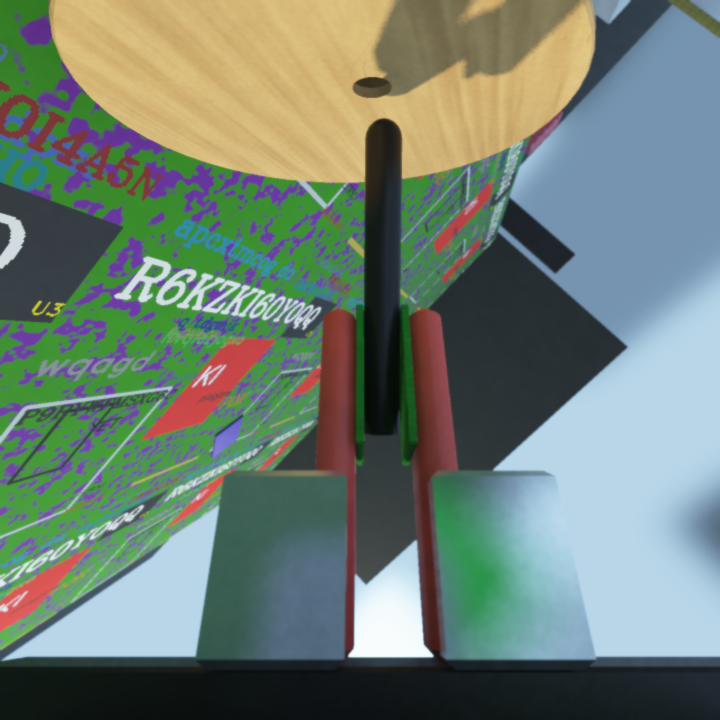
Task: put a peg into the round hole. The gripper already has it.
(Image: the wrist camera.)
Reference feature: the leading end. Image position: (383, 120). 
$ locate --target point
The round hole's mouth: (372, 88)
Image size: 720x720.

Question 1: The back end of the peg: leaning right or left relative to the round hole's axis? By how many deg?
0°

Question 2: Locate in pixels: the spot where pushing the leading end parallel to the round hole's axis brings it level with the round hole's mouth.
(383, 92)

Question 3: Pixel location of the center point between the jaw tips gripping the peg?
(380, 322)

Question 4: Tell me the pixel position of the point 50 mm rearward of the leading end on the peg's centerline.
(381, 412)

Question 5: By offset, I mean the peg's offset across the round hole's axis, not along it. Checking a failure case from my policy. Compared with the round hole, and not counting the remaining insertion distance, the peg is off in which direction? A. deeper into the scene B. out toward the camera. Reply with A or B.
A

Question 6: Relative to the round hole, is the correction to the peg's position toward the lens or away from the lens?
Toward the lens

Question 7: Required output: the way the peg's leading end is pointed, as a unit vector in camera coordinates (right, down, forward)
[0.01, -1.00, -0.05]

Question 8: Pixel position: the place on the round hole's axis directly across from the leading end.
(372, 117)

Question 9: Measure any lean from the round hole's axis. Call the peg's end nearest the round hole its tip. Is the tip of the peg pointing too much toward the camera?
No

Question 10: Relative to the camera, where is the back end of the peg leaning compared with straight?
Toward the camera

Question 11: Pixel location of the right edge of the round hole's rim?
(391, 87)

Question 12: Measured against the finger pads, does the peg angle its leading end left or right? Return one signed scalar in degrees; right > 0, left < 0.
0

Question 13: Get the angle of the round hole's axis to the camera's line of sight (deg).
63°

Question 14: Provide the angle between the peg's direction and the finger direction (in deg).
32°
